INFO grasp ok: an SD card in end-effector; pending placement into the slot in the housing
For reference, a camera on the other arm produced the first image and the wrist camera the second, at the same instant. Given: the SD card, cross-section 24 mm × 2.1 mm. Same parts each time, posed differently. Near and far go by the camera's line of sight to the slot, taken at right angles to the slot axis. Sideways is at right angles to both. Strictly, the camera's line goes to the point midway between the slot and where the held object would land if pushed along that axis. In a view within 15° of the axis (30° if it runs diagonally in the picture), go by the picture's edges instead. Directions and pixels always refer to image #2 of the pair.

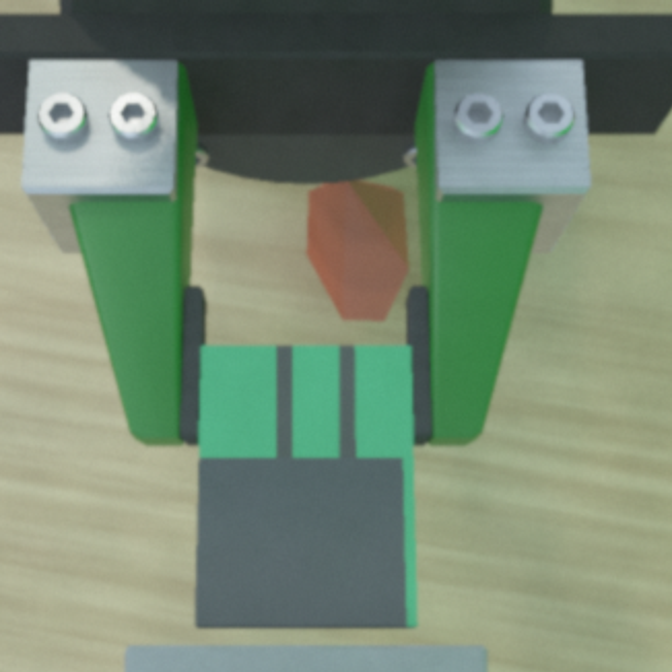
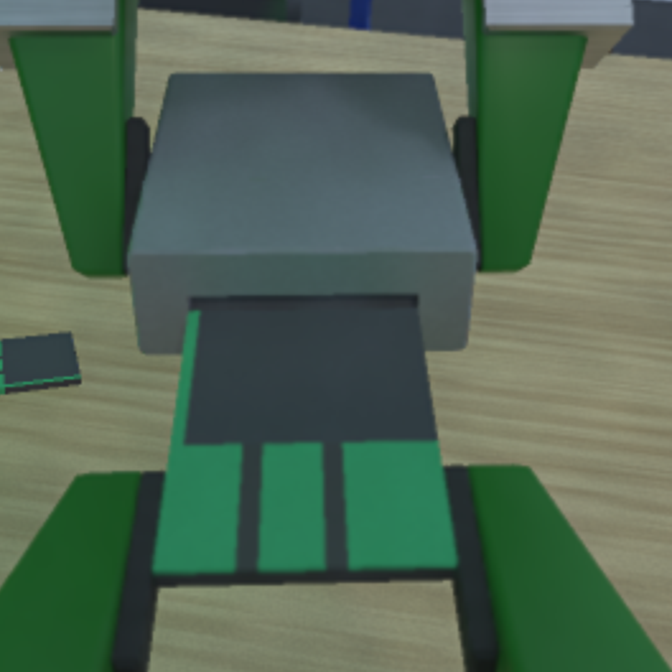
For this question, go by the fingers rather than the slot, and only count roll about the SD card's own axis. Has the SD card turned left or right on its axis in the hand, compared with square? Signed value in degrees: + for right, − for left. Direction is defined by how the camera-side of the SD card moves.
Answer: 0

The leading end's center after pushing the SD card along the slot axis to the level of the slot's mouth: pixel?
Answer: (303, 304)

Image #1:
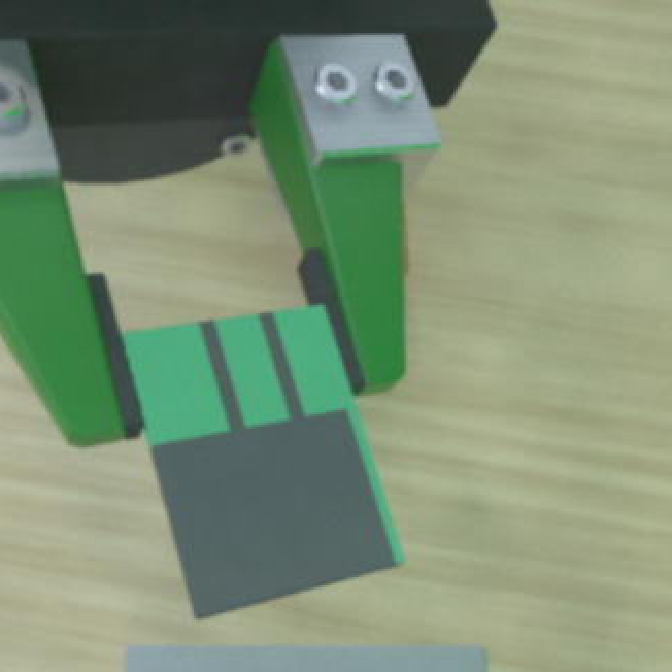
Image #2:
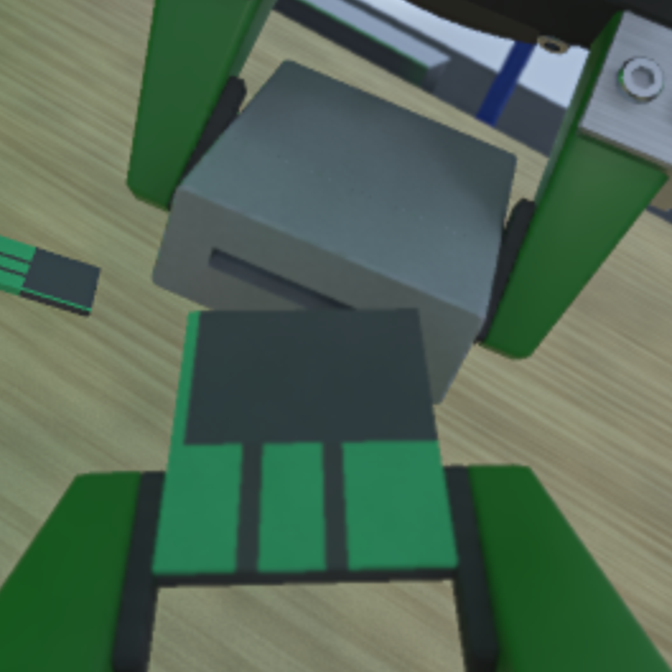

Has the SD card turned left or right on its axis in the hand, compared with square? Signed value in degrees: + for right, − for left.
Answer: 0

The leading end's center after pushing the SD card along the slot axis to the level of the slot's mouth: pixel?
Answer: (317, 287)

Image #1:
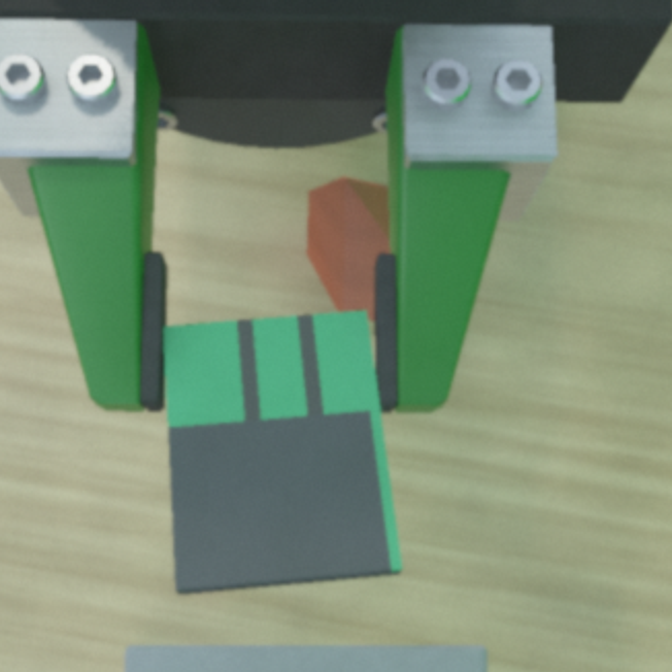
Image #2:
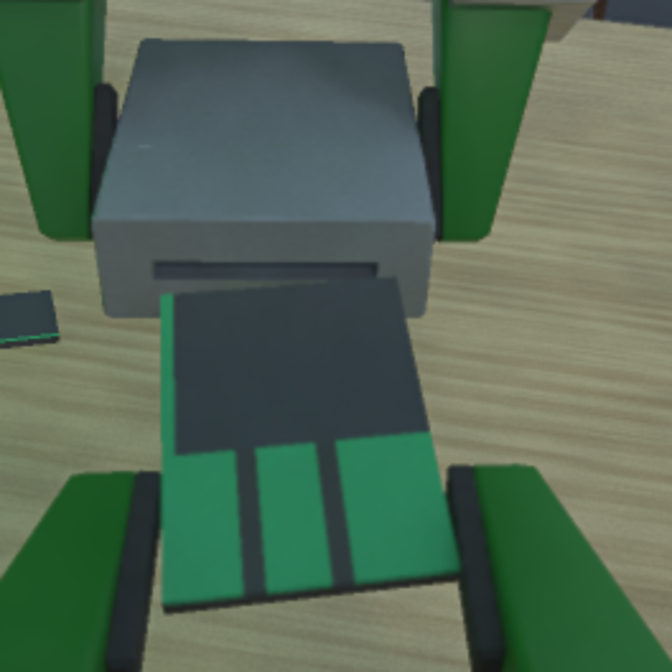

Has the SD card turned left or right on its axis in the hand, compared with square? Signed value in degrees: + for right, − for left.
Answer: 0

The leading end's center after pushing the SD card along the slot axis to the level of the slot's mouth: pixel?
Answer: (281, 251)

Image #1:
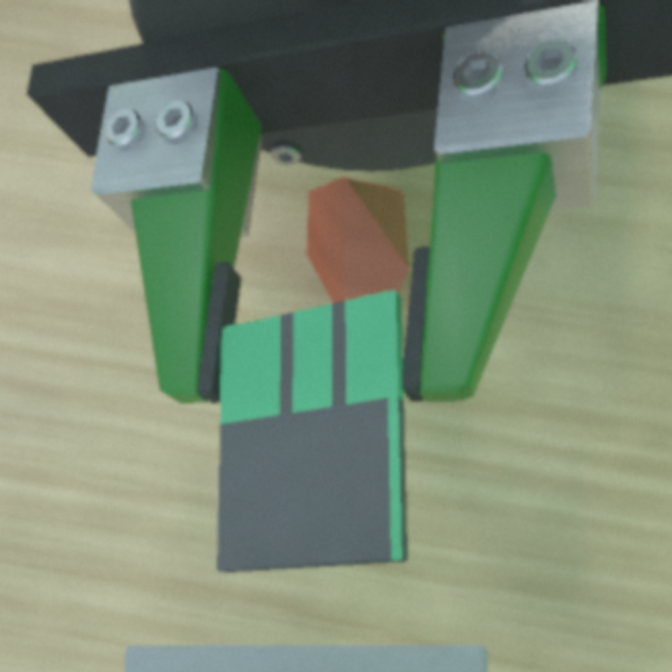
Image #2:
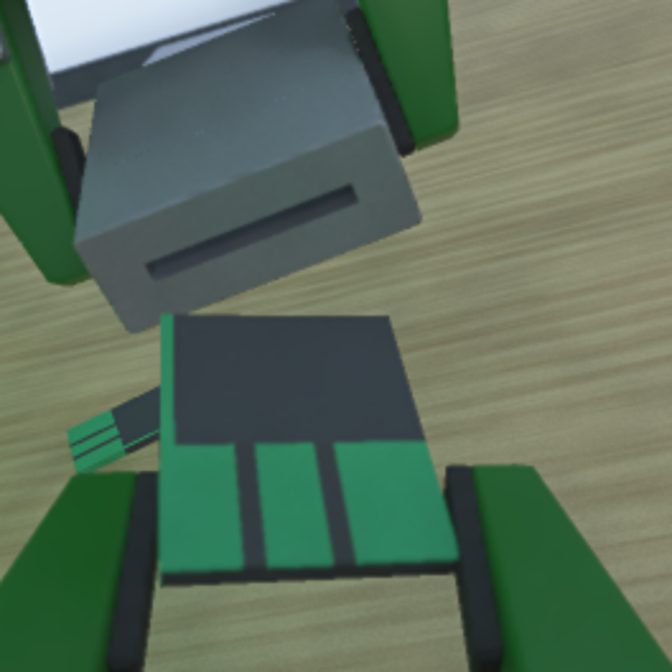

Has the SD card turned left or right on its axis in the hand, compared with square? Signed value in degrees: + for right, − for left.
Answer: 6

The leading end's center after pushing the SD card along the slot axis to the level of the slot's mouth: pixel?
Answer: (269, 272)

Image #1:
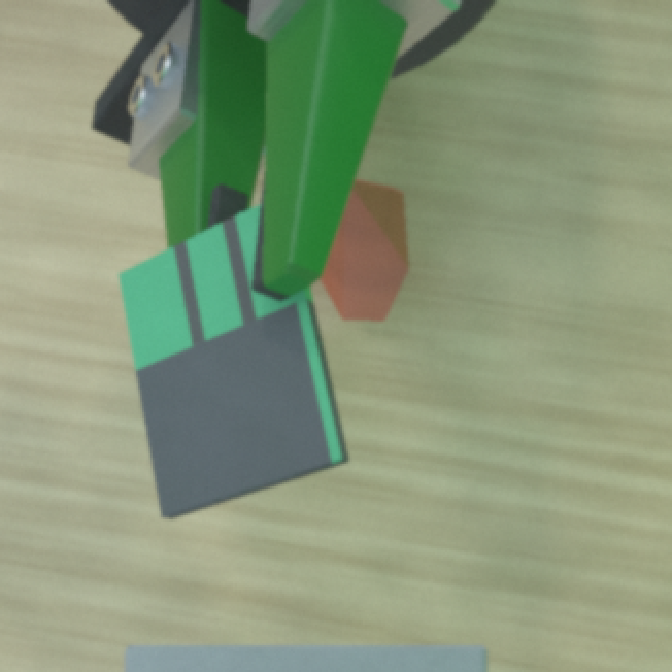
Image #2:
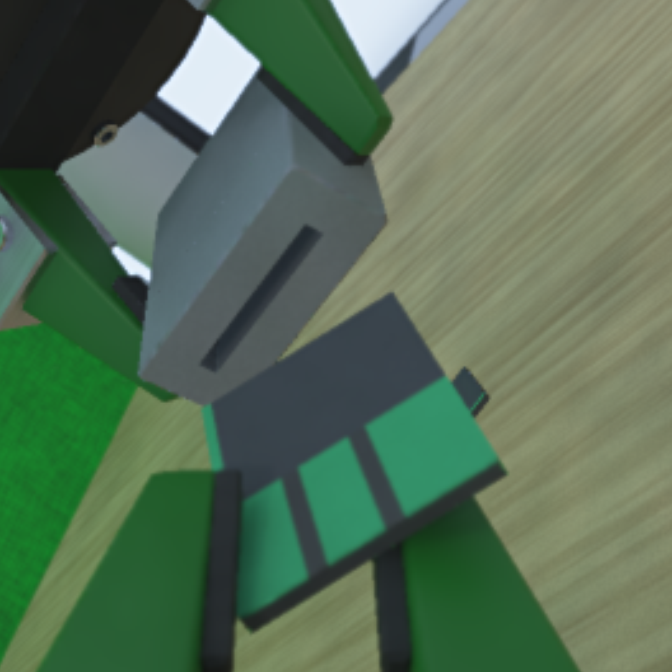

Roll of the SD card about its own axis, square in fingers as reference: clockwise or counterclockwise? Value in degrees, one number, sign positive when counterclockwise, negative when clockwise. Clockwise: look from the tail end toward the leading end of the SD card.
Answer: 30

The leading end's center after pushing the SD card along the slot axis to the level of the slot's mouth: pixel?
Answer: (293, 269)
